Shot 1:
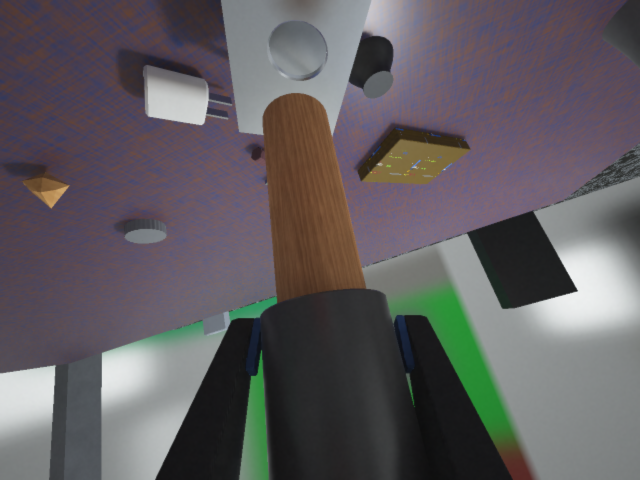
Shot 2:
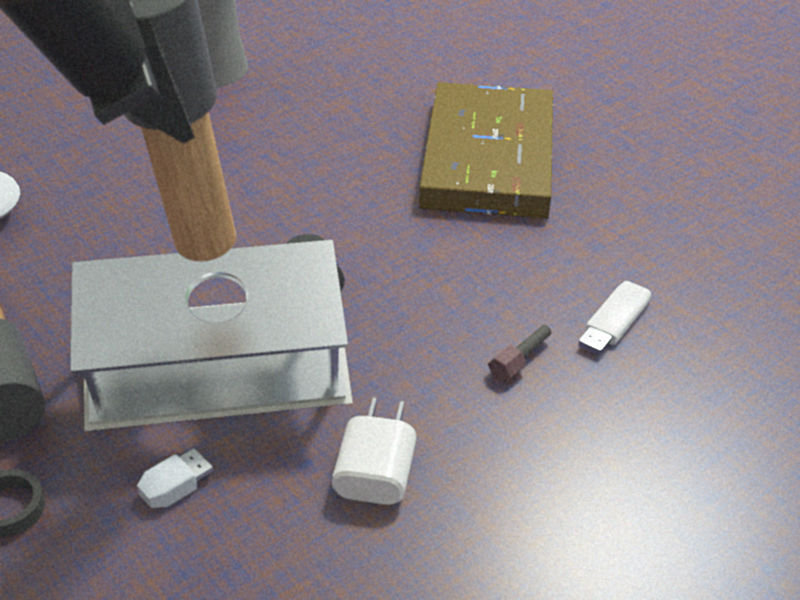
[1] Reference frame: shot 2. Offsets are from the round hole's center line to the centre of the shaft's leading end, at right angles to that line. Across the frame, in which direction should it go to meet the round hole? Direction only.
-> right
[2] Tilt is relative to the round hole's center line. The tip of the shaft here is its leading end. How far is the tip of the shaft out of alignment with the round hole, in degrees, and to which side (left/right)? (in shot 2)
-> 4 degrees, right
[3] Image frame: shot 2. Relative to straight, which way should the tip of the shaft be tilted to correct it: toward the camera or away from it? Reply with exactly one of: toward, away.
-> away
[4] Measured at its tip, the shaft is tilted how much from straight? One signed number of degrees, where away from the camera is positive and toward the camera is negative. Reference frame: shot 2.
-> -8°
